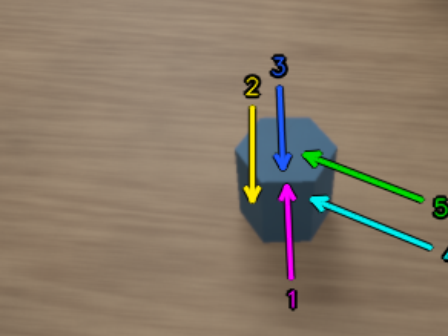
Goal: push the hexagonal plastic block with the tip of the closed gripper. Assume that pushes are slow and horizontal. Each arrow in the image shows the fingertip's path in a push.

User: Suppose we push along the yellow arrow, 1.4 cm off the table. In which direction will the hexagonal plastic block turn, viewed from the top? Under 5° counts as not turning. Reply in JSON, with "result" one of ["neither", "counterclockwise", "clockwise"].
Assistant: {"result": "counterclockwise"}
